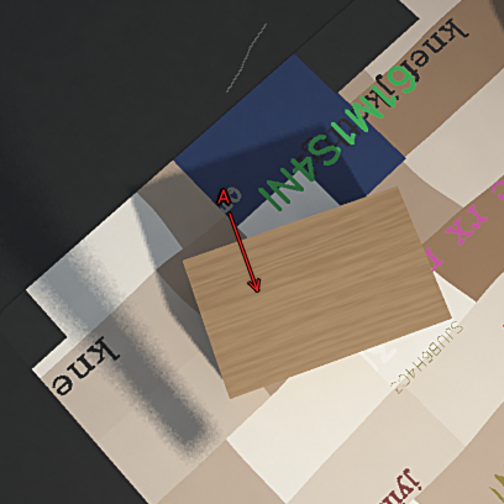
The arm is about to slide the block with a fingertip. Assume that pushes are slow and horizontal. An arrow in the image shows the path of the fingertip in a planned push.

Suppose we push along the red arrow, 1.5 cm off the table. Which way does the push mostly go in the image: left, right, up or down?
down

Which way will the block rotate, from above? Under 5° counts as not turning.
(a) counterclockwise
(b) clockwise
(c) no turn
a
